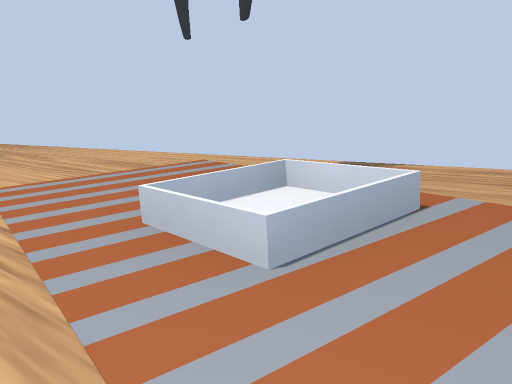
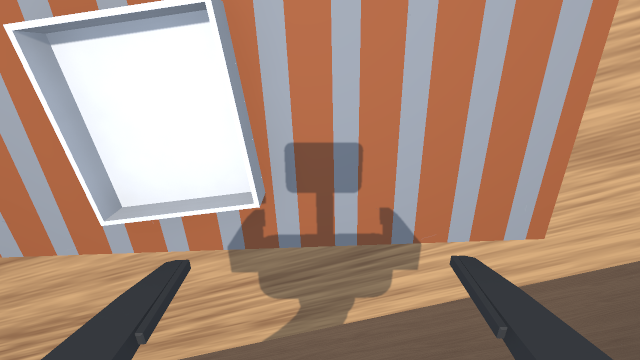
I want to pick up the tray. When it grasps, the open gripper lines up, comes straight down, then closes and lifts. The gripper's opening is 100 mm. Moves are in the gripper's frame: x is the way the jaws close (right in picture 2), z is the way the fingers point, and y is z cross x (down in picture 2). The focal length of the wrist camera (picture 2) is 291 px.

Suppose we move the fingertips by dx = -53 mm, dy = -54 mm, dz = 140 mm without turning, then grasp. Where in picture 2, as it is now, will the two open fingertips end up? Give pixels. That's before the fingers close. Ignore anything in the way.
[181, 86] and [313, 84]

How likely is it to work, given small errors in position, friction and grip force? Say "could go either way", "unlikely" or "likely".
likely

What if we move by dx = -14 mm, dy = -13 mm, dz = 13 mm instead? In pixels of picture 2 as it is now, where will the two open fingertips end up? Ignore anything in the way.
[163, 218] and [408, 214]

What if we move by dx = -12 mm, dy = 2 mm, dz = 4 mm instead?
[166, 262] and [415, 258]

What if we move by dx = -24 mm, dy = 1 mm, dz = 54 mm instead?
[186, 202] and [366, 199]

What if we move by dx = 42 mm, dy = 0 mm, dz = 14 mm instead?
[302, 240] and [533, 236]

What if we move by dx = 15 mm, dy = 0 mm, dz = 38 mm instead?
[251, 214] and [448, 211]

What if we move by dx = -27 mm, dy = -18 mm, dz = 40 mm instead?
[161, 181] and [367, 178]

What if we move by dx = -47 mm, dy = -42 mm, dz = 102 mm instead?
[169, 110] and [322, 108]
